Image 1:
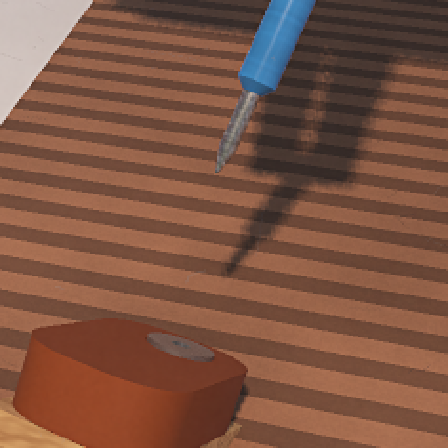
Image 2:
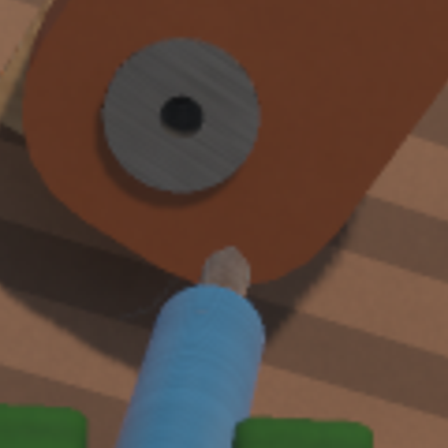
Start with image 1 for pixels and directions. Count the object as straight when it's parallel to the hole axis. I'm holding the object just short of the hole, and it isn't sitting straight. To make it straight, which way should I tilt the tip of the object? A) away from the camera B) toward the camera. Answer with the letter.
A
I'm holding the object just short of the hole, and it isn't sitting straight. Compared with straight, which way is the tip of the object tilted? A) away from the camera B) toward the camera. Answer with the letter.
B
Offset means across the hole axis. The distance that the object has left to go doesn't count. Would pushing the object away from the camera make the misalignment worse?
No
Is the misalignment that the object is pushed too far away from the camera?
No
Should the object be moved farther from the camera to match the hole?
Yes
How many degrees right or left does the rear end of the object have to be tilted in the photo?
7° left.
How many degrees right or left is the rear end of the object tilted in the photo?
7° right.
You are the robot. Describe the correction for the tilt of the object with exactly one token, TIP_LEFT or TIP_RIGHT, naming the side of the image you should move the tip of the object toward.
TIP_RIGHT
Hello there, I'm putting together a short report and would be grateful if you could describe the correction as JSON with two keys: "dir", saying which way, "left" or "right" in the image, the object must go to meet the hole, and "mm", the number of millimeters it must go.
{"dir": "right", "mm": 3.7}
